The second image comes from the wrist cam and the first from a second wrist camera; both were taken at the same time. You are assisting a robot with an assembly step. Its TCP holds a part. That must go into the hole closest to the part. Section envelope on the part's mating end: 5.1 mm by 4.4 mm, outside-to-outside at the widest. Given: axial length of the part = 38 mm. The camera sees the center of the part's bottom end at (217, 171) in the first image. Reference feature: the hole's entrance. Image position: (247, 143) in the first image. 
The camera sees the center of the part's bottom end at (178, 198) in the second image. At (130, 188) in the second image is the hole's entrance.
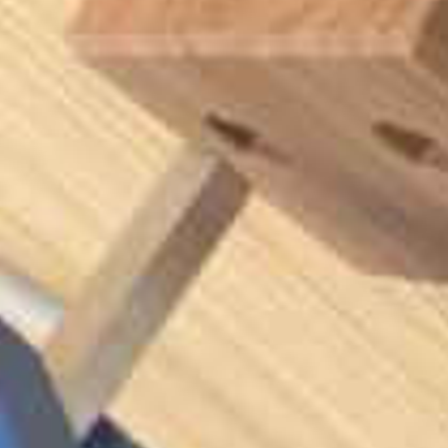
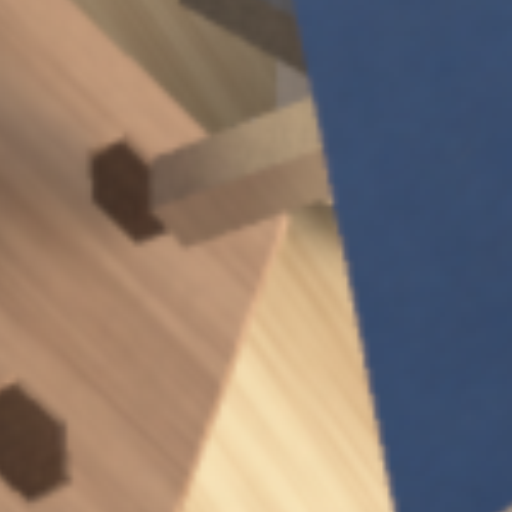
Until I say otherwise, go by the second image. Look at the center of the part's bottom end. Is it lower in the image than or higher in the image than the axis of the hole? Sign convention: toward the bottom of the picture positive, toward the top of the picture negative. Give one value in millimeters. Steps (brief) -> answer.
Tip at (178, 198), hole at (130, 188)
Gap along the axis ≈ 2.6 mm
Pushed straight in, it lands at (141, 220)
Its miss has a component of 33.6 px toward the bottom of the picture
Scale that way ≈ 21.29 px/mm
Offset = 33.6 / 21.29 = 1.6 mm
Answer: 1.6
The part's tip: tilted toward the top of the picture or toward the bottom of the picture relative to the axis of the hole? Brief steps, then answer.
Tip at (178, 198)
10 mm back along its center line: (338, 140)
If it were straight, that would be at (326, 110)
The difference has a component of 32.1 px toward the bottom of the picture
At about 22.33 px/mm, that's 32.1 / 22.33 = 1.4 mm
Its back end leans asin(1.4 / 10) = 8° that way, so its tip points toward the top of the picture
Answer: up
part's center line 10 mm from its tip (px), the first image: (117, 315)
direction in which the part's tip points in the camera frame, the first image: [0.60, -0.75, 0.28]
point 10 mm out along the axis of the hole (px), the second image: (275, 100)
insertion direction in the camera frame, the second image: [-0.66, 0.52, 0.54]
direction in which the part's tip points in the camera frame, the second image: [-0.71, 0.39, 0.59]
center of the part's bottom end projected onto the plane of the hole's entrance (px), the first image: (241, 131)
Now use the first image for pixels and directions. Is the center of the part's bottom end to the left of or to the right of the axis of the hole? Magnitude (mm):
left, 0.6 mm
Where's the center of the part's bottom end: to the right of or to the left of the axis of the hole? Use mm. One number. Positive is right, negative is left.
-0.6
